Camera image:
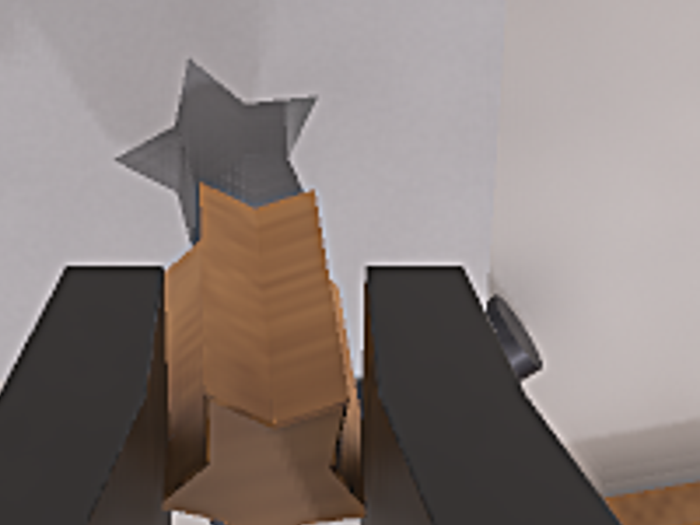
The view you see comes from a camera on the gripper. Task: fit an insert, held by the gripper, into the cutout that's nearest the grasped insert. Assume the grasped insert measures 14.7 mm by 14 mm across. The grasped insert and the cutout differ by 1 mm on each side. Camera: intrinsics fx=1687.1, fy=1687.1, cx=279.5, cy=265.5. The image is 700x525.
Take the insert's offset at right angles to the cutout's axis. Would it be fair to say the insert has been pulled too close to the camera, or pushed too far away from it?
pushed
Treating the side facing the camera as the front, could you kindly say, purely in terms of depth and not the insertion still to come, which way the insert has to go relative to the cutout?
Toward the front
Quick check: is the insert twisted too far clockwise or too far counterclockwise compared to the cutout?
counterclockwise
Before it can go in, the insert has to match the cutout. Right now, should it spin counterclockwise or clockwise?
clockwise
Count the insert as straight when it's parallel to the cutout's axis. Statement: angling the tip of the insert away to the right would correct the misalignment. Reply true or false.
true
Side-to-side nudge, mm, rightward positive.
-2 mm
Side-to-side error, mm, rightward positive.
2 mm
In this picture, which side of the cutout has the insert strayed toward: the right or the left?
It has strayed toward the right.
